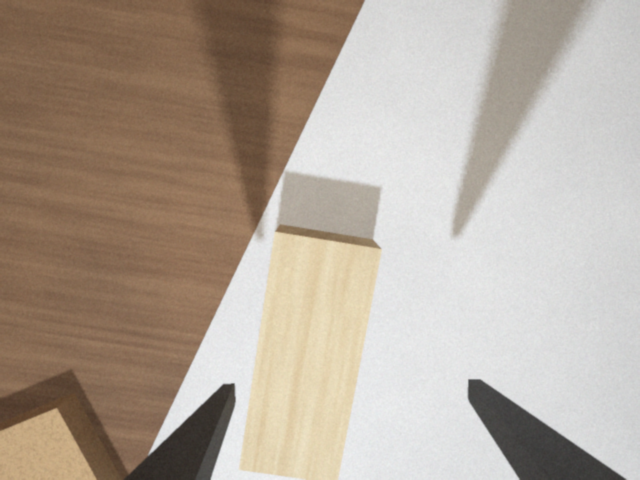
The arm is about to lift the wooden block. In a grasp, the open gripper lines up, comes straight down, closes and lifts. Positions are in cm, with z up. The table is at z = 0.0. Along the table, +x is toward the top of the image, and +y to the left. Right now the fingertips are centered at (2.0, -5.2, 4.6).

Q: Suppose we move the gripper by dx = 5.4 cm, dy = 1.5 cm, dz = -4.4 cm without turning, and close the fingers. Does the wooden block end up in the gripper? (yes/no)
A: no

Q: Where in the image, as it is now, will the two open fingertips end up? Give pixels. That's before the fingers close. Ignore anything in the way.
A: (212, 201) and (394, 198)

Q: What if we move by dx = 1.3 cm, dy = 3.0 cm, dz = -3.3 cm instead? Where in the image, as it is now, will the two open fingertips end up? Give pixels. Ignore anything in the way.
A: (170, 313) and (358, 311)

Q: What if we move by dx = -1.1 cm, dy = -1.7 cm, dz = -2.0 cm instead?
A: (295, 391) and (493, 388)
